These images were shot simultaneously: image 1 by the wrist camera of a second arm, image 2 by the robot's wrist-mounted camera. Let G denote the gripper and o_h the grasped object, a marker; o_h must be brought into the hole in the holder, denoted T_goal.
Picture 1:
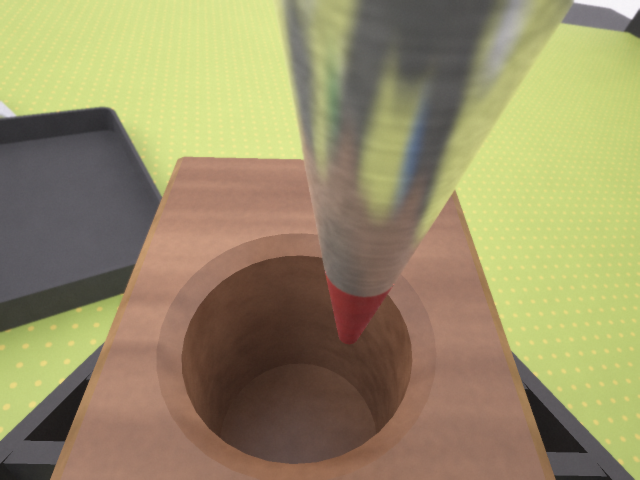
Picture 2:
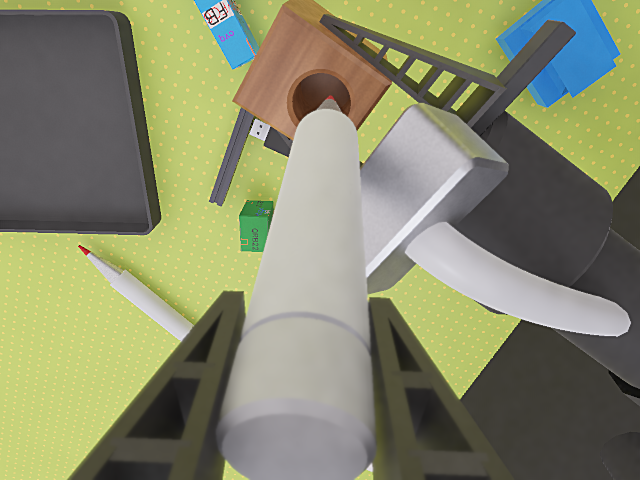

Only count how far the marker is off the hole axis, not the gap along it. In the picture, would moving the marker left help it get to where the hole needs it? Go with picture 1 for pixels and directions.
Yes

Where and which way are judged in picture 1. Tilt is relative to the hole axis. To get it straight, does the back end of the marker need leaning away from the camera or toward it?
Away from the camera

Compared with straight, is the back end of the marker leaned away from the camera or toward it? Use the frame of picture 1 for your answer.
Toward the camera

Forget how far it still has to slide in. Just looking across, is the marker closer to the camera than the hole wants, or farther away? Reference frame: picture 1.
closer

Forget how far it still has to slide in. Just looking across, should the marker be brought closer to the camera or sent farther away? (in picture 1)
farther away

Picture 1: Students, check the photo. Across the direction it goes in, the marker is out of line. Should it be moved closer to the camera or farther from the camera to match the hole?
Farther
